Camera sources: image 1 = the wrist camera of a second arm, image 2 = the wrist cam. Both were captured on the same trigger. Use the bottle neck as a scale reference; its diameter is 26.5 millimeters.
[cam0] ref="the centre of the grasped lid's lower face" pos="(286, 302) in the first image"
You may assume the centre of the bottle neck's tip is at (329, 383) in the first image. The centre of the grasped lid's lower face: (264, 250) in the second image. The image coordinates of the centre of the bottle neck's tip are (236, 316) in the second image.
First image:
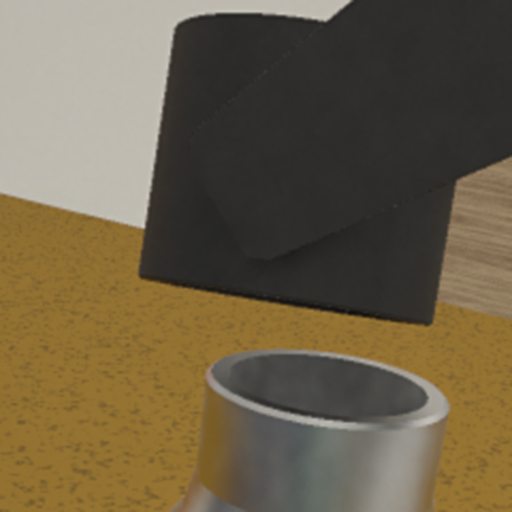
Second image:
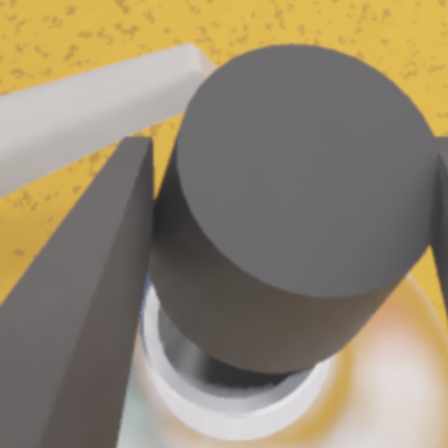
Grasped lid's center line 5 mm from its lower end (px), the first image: (293, 257)
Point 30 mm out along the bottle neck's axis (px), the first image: (369, 97)
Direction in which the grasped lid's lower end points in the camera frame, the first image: [-0.16, 0.98, 0.07]
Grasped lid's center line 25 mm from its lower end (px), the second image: (311, 165)
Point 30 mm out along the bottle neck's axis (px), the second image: (224, 224)
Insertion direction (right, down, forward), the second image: [0.02, 0.62, 0.78]
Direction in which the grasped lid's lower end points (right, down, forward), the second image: [-0.22, 0.61, 0.76]
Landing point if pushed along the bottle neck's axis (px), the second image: (266, 270)
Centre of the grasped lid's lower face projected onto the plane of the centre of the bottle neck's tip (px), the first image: (278, 363)
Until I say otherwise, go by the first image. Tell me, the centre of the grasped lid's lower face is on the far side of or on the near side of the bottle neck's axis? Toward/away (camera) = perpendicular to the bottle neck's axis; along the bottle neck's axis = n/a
Far side
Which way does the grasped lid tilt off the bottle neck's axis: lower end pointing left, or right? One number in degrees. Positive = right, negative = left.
-1
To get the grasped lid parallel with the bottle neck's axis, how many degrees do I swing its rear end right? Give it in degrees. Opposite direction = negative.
-1
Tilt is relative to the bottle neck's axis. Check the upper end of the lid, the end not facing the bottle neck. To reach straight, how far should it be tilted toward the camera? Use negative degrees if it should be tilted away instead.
14°
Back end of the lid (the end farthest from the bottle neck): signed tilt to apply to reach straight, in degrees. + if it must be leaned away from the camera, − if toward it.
-14°
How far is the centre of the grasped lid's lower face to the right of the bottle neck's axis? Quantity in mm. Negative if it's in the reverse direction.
-5.8
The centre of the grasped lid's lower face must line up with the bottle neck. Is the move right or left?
Right
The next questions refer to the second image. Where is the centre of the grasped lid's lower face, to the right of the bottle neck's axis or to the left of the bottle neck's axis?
Right
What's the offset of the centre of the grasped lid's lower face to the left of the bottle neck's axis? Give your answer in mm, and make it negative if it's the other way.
-4.7
